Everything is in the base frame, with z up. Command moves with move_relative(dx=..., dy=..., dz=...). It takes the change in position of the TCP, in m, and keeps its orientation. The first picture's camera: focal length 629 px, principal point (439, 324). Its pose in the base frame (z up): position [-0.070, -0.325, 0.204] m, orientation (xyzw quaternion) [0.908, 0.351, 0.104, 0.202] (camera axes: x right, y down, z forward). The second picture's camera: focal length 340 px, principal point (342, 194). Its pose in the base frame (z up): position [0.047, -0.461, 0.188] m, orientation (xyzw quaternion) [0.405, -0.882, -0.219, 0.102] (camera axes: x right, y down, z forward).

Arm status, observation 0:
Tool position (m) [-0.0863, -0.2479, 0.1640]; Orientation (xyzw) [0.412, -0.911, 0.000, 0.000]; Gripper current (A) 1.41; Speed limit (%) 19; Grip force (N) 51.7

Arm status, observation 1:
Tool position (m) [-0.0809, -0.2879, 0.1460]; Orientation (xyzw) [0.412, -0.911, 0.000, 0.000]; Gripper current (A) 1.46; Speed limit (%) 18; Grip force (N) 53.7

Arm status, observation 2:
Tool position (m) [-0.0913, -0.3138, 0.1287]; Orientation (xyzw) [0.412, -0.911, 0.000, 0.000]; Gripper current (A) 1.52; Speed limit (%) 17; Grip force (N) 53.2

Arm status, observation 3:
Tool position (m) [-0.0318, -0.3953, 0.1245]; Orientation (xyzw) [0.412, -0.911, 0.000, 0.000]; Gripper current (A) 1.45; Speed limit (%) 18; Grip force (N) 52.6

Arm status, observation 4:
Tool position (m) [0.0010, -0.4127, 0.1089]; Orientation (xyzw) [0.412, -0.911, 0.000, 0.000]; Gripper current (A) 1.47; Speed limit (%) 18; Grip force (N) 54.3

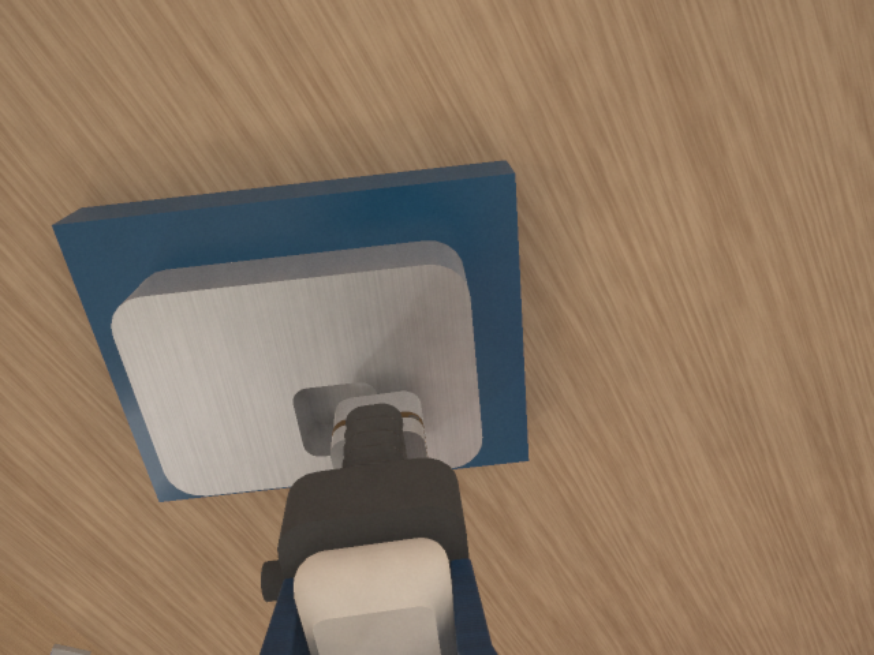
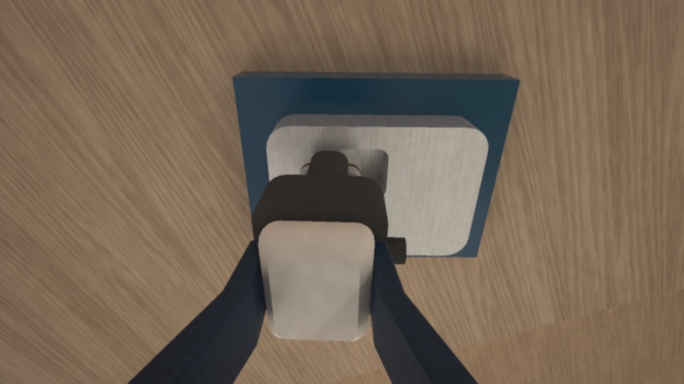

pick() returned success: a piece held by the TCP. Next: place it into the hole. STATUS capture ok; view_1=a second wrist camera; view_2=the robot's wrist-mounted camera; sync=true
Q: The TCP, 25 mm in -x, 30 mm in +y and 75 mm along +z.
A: move_relative(dx=-0.0250, dy=0.0300, dz=0.0750)
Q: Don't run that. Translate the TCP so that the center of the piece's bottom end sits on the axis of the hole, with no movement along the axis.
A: move_relative(dx=-0.0092, dy=-0.0098, dz=0.0000)
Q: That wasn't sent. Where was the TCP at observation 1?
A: [-0.0809, -0.2879, 0.1460]
